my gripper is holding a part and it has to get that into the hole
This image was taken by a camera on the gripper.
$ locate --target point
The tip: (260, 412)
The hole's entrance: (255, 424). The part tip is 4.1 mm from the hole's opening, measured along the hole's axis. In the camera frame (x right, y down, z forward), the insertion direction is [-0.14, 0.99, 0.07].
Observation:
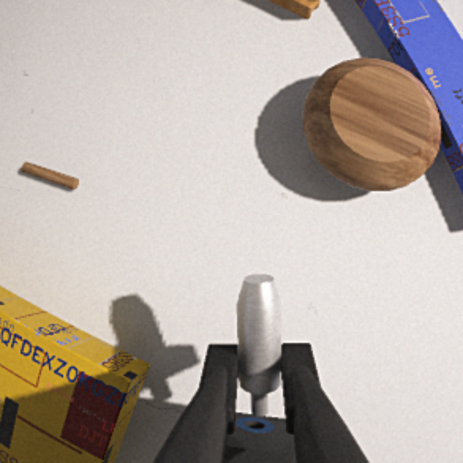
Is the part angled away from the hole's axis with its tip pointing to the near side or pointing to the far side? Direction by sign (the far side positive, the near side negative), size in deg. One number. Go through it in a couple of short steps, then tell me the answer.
If it were straight, the part would be seen about 69° from end-on
It's seen about 52° from end-on
Its rear end leans 69 - 52 = 17° to the near side, so its tip points to the far side
So: 17
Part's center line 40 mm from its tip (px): (259, 287)
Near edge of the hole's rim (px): (254, 428)
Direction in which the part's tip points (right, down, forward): [0.01, 0.94, 0.35]
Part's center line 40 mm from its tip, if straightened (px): (279, 279)
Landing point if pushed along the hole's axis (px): (258, 425)
